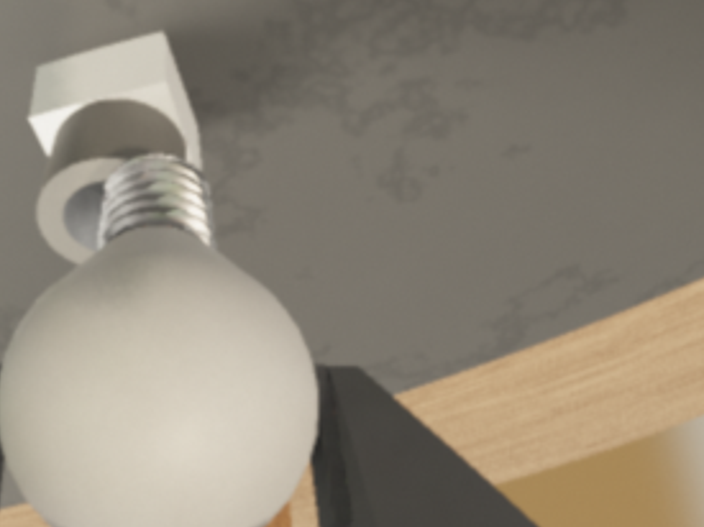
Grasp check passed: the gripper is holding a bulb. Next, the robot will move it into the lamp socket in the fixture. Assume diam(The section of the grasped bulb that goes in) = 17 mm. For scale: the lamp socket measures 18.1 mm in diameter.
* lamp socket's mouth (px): [112, 219]
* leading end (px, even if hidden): [156, 193]
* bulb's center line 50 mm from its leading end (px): [157, 494]
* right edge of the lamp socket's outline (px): [162, 223]
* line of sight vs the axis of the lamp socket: 42°
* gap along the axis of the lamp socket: 8.2 mm
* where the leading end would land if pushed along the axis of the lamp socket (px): [157, 162]
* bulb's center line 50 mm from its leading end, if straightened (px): [146, 495]
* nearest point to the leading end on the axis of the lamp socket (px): [108, 251]
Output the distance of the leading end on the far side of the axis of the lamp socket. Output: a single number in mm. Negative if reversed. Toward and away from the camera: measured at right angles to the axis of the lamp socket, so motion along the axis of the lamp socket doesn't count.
-13.7
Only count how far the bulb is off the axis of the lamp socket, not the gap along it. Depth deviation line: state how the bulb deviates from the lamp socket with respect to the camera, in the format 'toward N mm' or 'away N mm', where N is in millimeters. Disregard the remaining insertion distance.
toward 13.7 mm
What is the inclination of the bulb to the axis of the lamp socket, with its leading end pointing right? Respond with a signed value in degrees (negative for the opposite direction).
-1
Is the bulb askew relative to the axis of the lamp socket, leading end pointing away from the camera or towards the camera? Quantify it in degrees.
0°
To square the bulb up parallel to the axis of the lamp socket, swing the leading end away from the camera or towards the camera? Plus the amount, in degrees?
0°
